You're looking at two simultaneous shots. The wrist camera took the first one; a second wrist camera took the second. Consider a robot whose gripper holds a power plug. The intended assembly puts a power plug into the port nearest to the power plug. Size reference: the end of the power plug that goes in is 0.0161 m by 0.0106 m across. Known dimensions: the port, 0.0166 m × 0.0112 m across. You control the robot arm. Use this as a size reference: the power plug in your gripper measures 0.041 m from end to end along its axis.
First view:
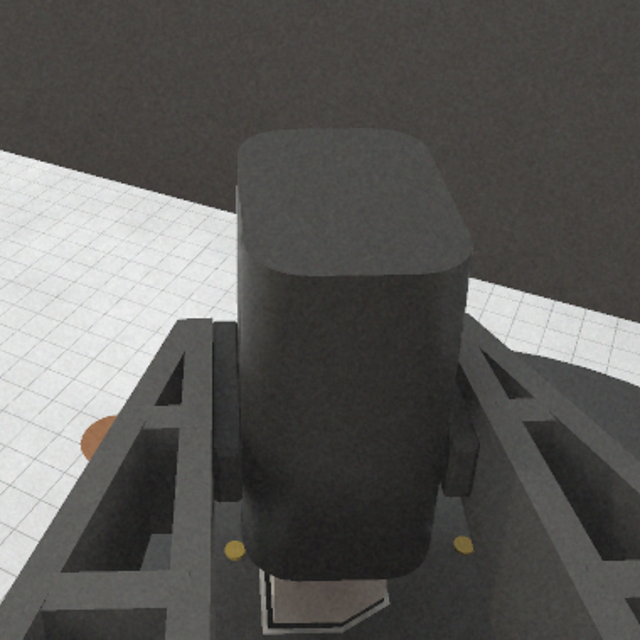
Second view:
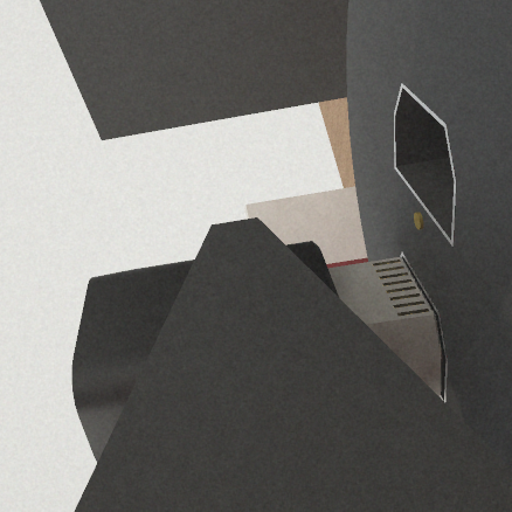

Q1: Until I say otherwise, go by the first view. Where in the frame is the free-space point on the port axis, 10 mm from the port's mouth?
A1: [323, 479]
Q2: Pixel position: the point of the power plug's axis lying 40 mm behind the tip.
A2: [343, 203]
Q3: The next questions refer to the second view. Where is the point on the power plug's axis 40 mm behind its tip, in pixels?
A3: [105, 363]
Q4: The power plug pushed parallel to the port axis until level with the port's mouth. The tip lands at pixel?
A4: [419, 316]
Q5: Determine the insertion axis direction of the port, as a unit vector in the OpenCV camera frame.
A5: [0.98, -0.17, -0.07]
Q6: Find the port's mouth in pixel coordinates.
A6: [419, 318]
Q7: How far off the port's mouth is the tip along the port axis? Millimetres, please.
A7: 0.2 mm
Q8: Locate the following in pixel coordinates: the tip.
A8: [417, 316]
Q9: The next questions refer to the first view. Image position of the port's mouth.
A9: [318, 550]
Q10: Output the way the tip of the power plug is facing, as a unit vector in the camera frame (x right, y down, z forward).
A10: [0.01, 0.87, 0.49]
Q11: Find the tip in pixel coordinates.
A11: [321, 549]
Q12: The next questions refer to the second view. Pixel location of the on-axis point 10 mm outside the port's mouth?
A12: [339, 330]
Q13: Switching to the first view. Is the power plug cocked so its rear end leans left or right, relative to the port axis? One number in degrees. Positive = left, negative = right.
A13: 0
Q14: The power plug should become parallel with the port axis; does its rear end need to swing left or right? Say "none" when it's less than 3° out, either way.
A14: none
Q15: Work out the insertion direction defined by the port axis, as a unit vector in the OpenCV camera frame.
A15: [0.01, 0.87, 0.49]
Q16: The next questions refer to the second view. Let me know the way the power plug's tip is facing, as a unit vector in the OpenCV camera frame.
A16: [0.98, -0.16, -0.07]
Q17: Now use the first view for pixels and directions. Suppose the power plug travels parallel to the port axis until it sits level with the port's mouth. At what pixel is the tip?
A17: [321, 550]
